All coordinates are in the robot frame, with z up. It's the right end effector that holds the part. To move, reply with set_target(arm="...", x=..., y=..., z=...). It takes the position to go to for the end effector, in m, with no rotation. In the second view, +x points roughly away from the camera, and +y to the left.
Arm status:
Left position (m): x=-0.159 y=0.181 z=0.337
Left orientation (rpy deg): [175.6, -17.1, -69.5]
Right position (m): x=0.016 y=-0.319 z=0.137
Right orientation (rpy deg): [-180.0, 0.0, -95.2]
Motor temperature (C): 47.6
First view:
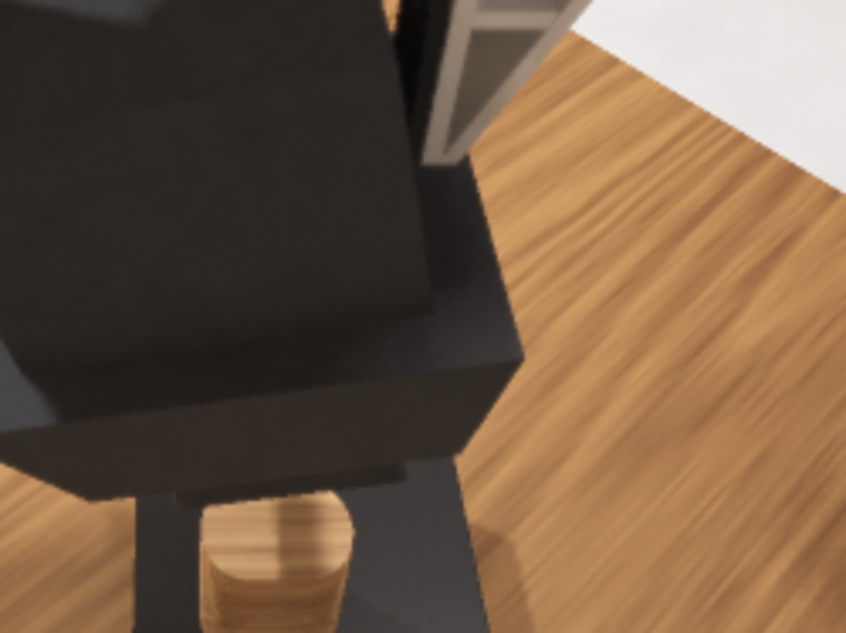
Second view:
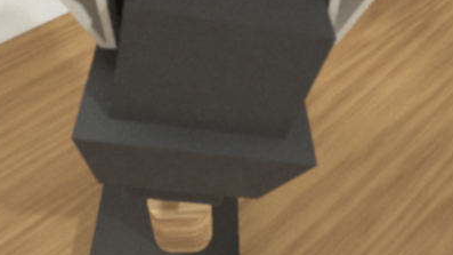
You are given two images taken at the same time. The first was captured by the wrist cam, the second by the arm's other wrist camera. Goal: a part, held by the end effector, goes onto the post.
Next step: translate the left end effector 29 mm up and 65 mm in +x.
set_target(arm="left", x=-0.094, y=0.181, z=0.366)
